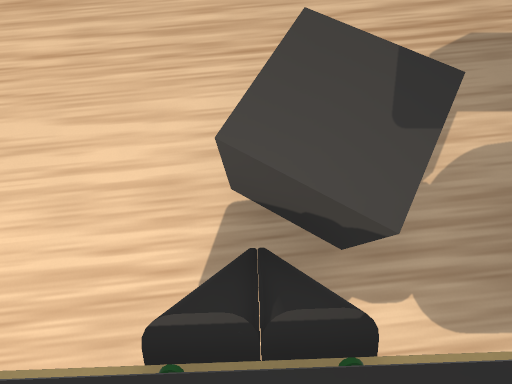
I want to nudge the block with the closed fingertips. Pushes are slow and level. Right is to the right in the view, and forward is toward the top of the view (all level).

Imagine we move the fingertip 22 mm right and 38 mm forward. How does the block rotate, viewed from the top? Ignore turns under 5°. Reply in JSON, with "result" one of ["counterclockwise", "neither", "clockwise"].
{"result": "neither"}

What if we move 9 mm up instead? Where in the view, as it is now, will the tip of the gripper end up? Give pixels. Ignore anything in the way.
[257, 265]

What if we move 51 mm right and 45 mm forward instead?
[365, 167]

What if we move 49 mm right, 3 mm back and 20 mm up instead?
[401, 274]

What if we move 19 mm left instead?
[212, 266]

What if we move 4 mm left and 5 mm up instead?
[248, 266]
